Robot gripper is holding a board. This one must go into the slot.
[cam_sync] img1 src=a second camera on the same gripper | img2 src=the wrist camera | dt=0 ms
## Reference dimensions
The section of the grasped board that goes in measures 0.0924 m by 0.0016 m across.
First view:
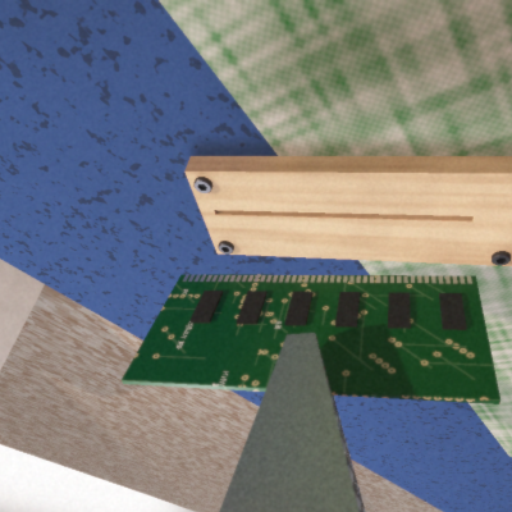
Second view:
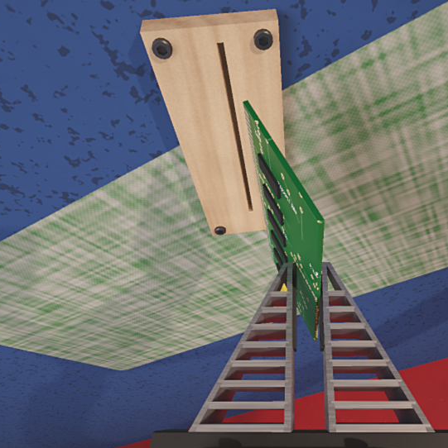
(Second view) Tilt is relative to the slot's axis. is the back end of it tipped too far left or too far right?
right

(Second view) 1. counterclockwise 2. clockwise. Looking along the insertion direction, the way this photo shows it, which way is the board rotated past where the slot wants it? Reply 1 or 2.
1

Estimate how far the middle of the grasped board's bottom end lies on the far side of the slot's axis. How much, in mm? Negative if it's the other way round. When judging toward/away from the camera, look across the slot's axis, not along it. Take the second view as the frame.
-1.9

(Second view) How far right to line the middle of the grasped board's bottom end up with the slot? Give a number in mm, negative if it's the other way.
-7.6
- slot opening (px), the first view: (337, 215)
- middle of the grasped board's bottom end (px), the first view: (319, 276)
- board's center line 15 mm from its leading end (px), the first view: (313, 306)
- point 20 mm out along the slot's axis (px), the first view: (331, 259)
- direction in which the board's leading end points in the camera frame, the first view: [0.17, -0.63, 0.76]
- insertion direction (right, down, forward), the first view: [0.16, -0.83, 0.53]
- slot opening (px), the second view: (239, 147)
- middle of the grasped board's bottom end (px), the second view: (262, 199)
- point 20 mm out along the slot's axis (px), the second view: (241, 179)
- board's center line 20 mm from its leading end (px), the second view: (283, 237)
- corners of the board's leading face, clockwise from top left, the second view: (243, 107), (248, 106), (273, 253), (270, 254)
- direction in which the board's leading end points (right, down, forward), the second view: [-0.43, -0.76, 0.49]
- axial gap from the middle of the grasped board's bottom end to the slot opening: 33.3 mm
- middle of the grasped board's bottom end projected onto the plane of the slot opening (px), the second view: (256, 142)
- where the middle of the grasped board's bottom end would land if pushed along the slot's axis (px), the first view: (332, 200)

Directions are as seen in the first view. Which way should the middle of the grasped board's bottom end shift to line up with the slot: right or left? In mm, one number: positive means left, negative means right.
-2.8
